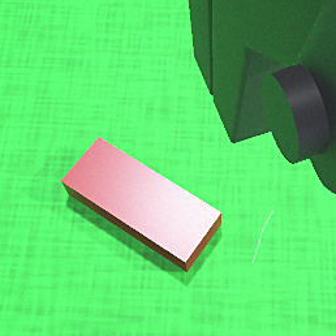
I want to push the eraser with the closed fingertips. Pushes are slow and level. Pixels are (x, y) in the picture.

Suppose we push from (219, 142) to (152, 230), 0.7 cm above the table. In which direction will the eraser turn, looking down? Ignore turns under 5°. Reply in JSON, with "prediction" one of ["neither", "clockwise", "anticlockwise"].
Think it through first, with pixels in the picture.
In the picture, it goes mostly down.
The center of mass is at (142, 203).
The push's line passes right of the center of mass.
Pushing down, right of the center of mass, turns it clockwise.
Answer: {"prediction": "clockwise"}
